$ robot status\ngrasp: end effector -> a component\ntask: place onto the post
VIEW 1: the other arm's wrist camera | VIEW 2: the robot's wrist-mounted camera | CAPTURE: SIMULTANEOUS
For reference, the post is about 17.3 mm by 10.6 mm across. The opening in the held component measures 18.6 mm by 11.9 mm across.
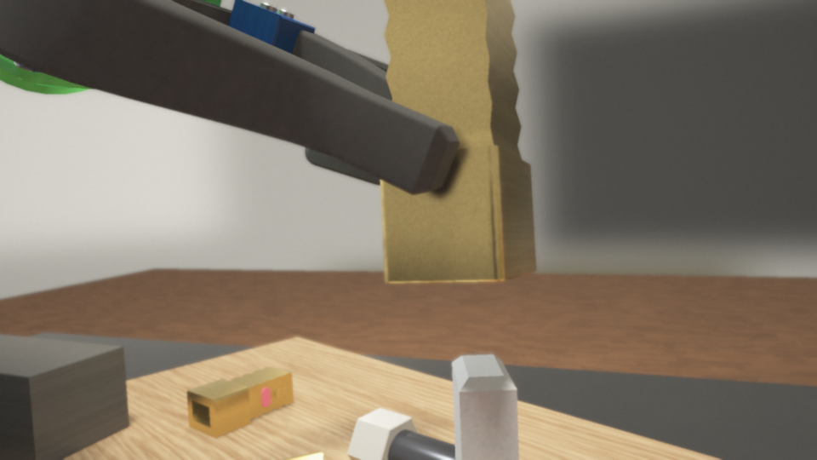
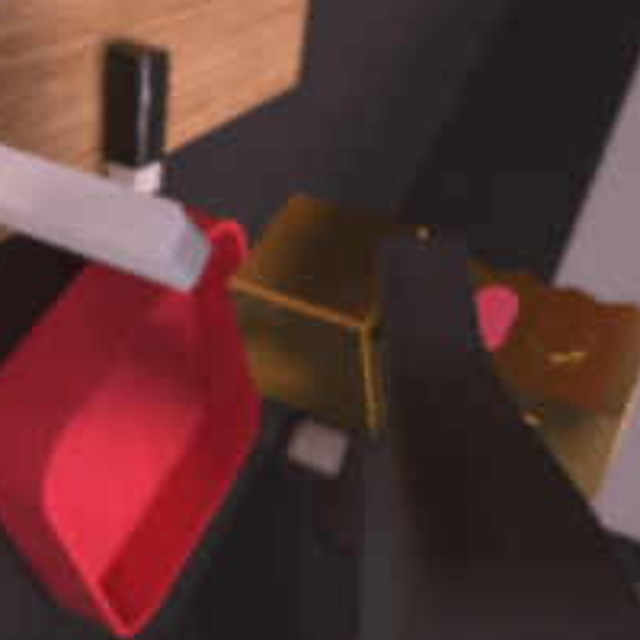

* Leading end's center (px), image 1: [465, 277]
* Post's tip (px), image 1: [481, 365]
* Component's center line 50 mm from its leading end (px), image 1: [453, 27]
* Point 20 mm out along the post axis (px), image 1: [478, 264]
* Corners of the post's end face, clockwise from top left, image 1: [461, 355], [493, 354], [503, 375], [468, 377]
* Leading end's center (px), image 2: [275, 296]
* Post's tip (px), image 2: [192, 252]
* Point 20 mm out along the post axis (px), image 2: [293, 288]
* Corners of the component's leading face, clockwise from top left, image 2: [296, 189], [315, 307], [256, 395], [224, 283]
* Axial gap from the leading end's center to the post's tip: 17.6 mm
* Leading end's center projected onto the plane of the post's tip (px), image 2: [186, 265]
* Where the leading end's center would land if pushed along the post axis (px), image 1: [469, 365]
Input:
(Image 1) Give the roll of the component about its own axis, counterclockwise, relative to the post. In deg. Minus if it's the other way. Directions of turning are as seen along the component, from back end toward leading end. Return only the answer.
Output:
-24
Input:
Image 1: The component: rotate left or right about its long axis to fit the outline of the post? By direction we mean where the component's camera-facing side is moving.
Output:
Right
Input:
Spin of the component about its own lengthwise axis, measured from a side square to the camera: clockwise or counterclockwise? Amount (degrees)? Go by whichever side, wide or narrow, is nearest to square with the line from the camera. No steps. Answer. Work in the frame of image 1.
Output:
Clockwise, 18°
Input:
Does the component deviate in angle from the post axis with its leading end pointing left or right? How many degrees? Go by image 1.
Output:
Right, 1°
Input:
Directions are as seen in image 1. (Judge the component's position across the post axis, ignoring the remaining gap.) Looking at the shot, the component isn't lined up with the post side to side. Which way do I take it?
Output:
Right
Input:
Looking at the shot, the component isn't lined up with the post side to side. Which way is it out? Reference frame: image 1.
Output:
Left
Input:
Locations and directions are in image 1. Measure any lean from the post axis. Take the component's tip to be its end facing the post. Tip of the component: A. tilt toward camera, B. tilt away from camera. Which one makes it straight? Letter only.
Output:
B
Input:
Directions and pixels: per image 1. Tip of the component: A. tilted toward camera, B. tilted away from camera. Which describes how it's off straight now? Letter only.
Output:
A
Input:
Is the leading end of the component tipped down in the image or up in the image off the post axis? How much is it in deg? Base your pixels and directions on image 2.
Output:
Down, 1°
